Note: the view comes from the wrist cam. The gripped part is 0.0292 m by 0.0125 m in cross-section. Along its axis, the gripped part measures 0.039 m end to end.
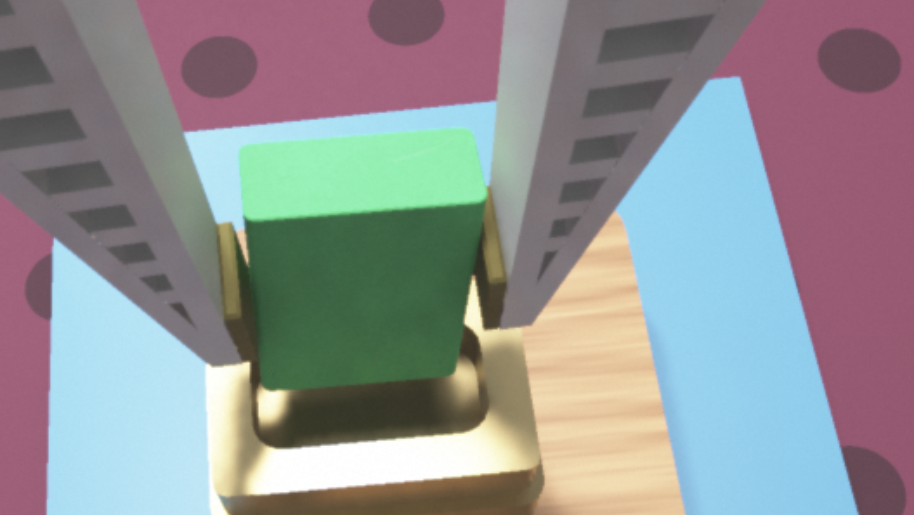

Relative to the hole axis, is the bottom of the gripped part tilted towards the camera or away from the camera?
towards
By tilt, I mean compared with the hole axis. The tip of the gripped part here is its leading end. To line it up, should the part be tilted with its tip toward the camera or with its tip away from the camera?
Tilt it 8° with its tip away from the camera.
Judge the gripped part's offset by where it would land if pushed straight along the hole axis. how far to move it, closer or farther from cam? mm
closer, 4.1 mm
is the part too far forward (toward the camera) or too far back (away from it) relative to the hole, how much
too far back, 4.1 mm
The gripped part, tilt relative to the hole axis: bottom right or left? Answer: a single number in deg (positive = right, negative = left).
-4
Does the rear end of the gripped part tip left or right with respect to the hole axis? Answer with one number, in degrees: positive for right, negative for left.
4
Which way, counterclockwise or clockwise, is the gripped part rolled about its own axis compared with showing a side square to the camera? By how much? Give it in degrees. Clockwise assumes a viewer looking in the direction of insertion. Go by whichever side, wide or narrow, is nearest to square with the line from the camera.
counterclockwise, 8 deg
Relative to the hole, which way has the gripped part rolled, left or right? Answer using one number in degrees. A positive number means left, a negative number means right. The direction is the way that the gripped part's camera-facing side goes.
-2
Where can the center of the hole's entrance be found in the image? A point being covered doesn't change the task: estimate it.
(367, 383)
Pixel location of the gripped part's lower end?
(355, 350)
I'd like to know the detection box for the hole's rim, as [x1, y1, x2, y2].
[247, 317, 492, 453]
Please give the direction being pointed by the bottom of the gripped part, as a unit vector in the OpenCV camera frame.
[0.01, 0.50, 0.86]
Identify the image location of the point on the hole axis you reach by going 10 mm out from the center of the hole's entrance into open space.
(365, 356)
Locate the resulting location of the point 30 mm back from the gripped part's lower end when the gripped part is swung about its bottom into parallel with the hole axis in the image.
(347, 248)
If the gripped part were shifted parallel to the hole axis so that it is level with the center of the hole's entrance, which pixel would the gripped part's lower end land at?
(356, 360)
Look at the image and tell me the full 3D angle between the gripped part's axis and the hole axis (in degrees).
9 deg
